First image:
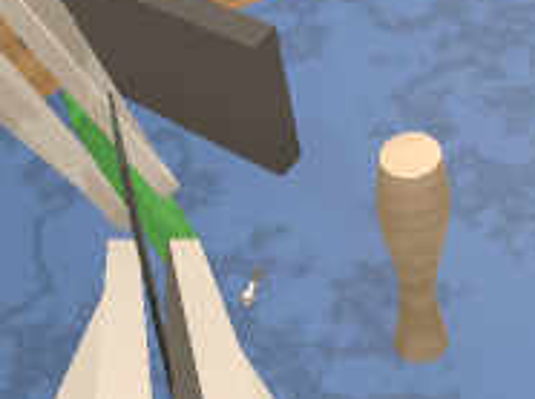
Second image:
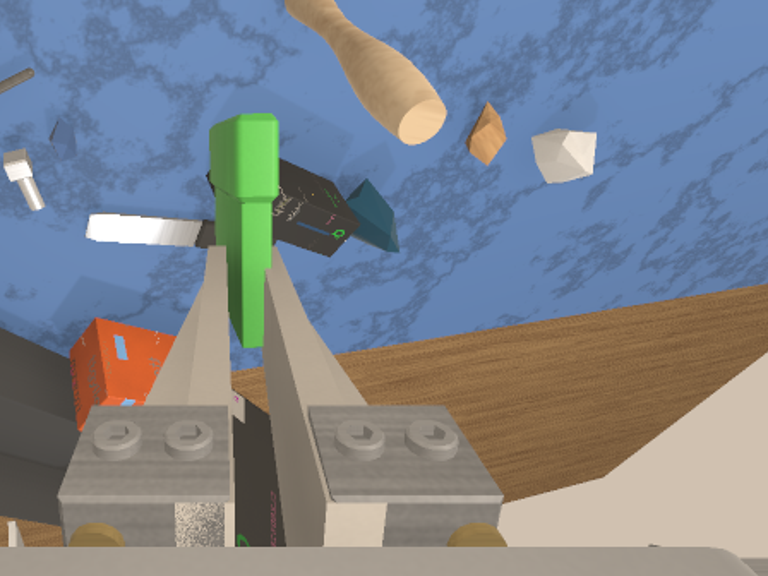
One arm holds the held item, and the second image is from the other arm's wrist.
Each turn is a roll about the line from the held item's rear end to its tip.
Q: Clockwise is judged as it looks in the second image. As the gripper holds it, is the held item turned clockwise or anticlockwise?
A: clockwise

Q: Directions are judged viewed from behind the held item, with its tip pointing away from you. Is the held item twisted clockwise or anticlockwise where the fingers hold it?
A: anticlockwise

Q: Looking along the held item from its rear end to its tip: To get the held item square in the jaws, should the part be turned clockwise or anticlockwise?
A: clockwise
